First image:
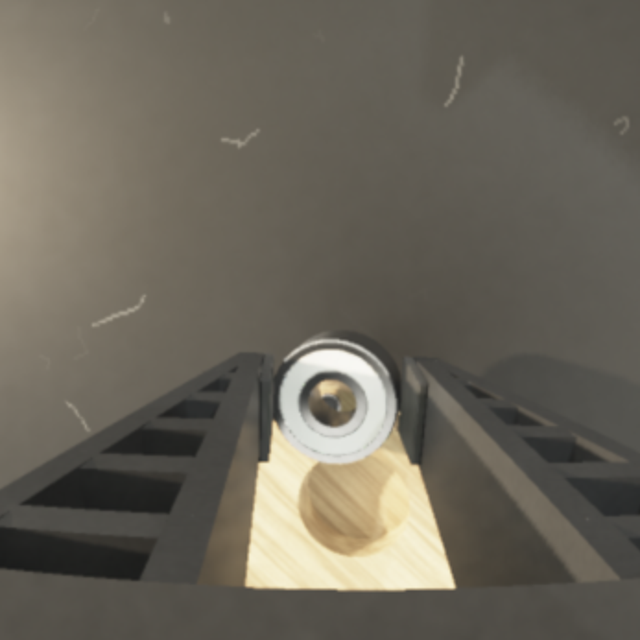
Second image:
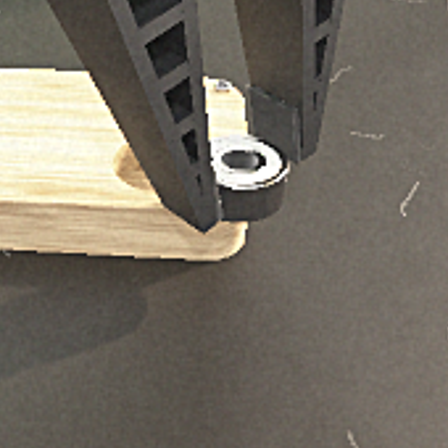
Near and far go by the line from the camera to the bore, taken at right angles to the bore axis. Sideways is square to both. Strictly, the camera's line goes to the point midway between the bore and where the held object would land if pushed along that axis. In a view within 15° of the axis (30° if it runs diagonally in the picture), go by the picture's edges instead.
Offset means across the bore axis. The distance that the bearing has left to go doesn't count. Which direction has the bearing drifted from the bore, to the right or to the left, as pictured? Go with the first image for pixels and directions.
It has drifted to the left.

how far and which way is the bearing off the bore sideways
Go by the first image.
13 mm left

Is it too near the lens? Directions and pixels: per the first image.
Yes

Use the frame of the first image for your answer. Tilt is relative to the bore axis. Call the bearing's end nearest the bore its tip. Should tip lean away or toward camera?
away

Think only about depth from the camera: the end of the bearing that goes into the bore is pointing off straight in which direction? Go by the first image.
Toward the camera
